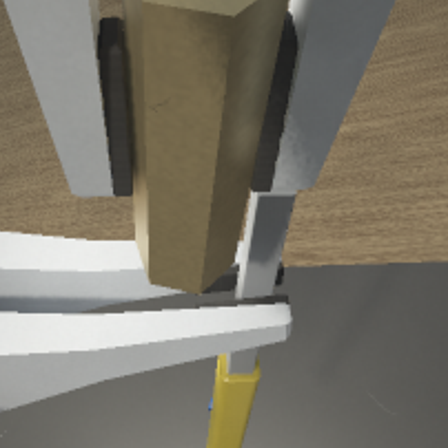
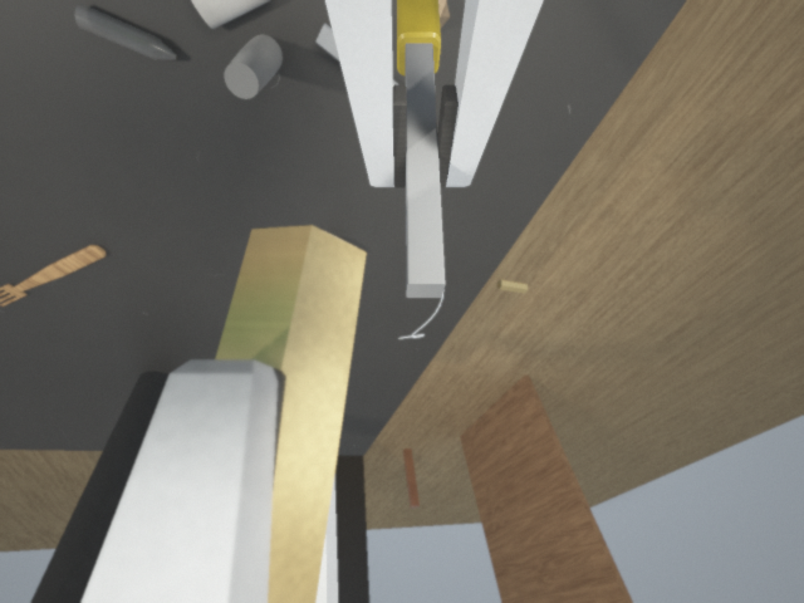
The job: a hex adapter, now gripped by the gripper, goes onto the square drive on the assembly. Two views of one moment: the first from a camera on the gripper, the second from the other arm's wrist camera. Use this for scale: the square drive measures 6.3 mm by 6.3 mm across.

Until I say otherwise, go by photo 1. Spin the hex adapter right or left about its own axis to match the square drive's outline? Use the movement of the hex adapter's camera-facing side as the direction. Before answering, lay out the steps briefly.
Across its leading end, its midline runs from (142, 264) to (226, 244)
Matched to the square drive, that would run from (140, 255) to (228, 253)
So it's rolled about 15° right
=> left
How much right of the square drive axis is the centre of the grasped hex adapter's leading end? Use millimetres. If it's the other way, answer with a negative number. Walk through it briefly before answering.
Leading end at (184, 254), square drive at (275, 181)
Gap along the axis ≈ 0.9 mm
Pushed straight on, it lands at (184, 257)
Its miss has a component of 80.8 px left
Scale that way ≈ 6.33 px/mm
Offset = 80.8 / 6.33 = 12.8 mm
=> -12.8
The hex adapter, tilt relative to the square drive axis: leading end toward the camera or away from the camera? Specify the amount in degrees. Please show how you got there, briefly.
Leading end at (184, 254)
30 mm back along its center line: (196, 84)
If it were straight, that would be at (189, 67)
The difference has a component of 16.0 px toward the camera
At about 5.96 px/mm, that's 16.0 / 5.96 = 2.7 mm
Its back end leans asin(2.7 / 30) = 5° that way, so its leading end points away from the camera
=> away, 5°
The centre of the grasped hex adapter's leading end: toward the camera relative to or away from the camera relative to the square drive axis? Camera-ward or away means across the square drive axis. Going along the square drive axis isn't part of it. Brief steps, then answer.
Photo 1: leading end at (184, 254), square drive at (275, 181)
Photo 2: leading end at (311, 252), square drive at (425, 291)
Let g be the gap along the axis, d the offset away from photo 1's camera, and s the offset to the right in photo 1
s ≈ -12.8 mm
In photo 1 it looks -12.1 mm out along the axis: 0.74 g + 0.67 d + 0.05 s = -12.1
In photo 2 it looks -14.5 mm across the axis (right is positive): 0.97 d - 0.24 s = -14.5
Solving: g = 0.9 mm, d = -18.1 mm
=> toward
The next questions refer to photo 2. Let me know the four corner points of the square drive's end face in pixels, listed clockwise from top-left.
(406, 284), (445, 284), (441, 297), (406, 297)
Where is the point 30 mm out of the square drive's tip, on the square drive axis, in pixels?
(430, 489)
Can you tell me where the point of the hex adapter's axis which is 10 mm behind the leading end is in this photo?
(295, 328)
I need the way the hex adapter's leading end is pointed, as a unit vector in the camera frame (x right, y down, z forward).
[0.09, -0.94, 0.34]
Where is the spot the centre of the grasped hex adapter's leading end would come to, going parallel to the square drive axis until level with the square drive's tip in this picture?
(311, 246)
